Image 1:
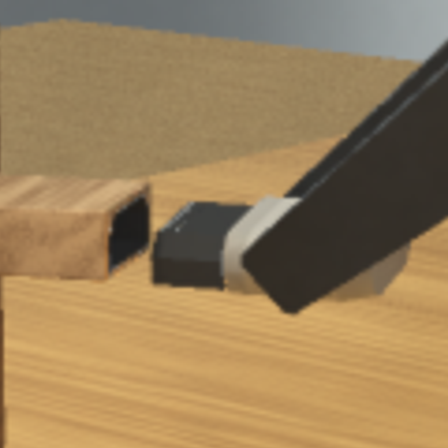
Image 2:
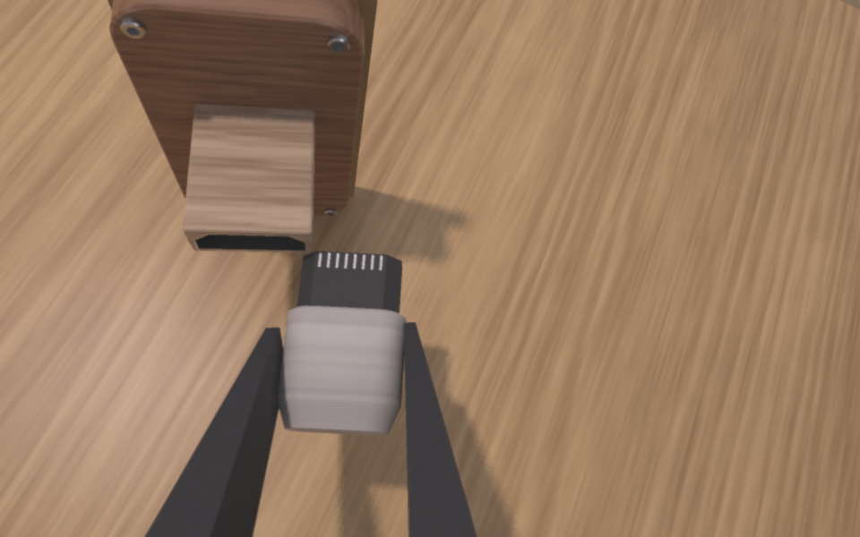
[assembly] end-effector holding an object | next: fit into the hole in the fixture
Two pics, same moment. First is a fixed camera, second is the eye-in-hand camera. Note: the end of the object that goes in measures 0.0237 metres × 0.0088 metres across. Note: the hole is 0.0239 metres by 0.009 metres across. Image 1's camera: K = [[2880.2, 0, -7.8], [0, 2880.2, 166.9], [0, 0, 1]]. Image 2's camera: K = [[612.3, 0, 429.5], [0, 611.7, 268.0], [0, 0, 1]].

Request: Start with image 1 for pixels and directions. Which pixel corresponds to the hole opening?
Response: [129, 230]
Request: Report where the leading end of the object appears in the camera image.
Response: [173, 238]
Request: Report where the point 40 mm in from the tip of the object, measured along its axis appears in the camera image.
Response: [389, 254]
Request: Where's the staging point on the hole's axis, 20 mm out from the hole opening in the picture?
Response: [242, 236]
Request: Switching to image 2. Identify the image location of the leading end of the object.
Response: [353, 259]
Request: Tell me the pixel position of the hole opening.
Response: [251, 242]
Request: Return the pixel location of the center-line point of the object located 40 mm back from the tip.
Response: [336, 429]
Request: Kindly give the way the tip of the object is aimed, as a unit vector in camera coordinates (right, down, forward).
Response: [0.05, -0.94, 0.35]
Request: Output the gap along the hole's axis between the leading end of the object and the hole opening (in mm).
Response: 1.2 mm
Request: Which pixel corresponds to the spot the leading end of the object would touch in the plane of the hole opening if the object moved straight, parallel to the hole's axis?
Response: [353, 254]
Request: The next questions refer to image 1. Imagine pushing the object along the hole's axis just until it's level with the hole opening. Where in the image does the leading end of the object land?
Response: [167, 238]
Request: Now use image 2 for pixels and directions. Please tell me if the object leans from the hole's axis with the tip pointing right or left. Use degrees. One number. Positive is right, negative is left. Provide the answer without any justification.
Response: 5.2
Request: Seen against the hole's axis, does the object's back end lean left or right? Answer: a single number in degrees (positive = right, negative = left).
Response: -5.2
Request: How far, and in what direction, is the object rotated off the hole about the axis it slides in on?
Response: 8.3 degrees counterclockwise
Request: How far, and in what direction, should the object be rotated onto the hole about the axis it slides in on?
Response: 8.3 degrees clockwise
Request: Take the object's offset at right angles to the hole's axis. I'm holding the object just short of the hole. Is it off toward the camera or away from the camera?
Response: It's off away from the camera.
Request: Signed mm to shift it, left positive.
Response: 23.4 mm
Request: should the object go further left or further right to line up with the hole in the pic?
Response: further left
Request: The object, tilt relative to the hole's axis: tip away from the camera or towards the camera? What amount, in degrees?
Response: Away, 0.1 degrees
